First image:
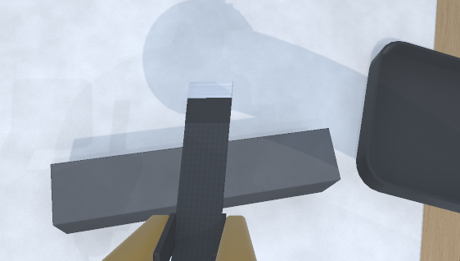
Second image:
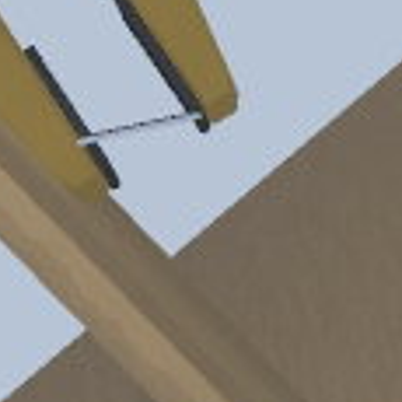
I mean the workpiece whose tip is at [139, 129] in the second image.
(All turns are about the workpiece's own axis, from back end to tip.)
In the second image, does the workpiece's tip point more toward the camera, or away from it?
Toward

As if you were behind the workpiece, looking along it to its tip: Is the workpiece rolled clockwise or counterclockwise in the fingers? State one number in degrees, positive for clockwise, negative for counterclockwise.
-20

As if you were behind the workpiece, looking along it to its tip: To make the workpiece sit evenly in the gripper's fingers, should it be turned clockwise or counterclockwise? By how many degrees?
Clockwise, 20 degrees
